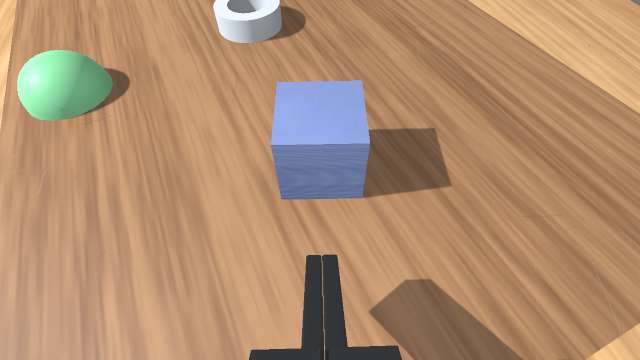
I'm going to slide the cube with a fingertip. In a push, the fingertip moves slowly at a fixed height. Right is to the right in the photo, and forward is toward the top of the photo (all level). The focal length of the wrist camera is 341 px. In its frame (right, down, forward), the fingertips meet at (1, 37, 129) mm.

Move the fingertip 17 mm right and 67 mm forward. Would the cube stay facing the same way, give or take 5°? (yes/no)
no
